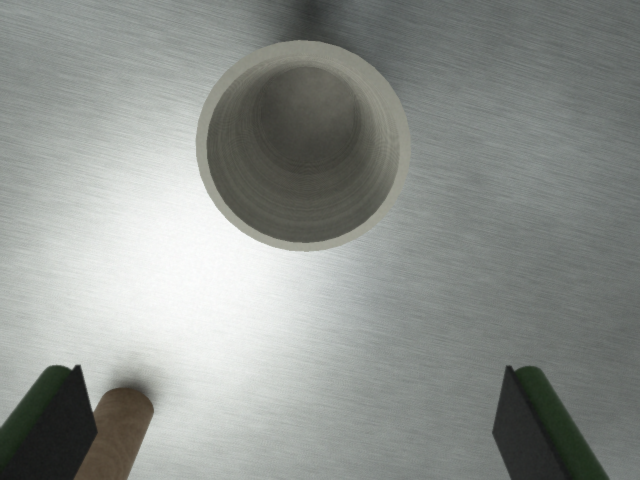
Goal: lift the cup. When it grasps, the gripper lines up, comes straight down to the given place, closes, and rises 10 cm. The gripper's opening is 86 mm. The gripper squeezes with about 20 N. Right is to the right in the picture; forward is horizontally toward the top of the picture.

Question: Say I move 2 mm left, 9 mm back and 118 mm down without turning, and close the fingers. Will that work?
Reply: No

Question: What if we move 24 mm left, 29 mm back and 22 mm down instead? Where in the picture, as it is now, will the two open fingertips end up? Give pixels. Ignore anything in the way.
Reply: [58, 420] and [369, 421]

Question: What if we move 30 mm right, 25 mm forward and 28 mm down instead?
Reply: [243, 236] and [598, 238]
